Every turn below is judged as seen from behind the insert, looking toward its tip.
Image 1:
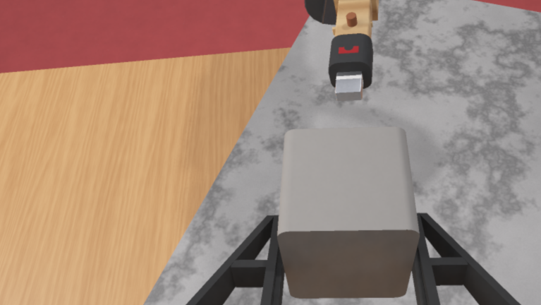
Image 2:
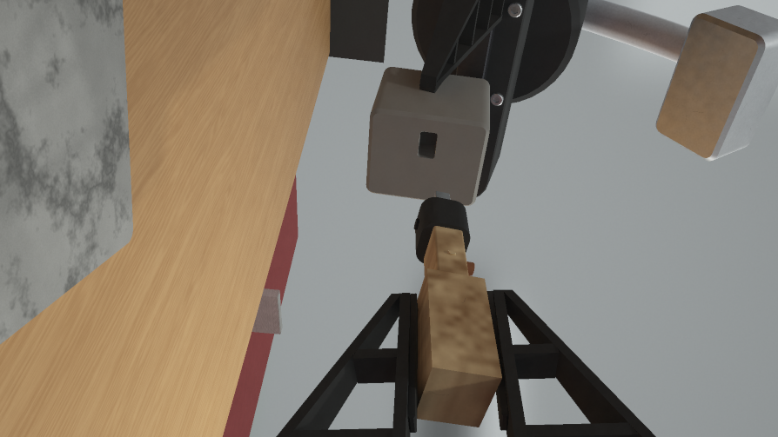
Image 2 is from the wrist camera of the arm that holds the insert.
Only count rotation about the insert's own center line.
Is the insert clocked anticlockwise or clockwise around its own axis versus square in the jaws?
Clockwise
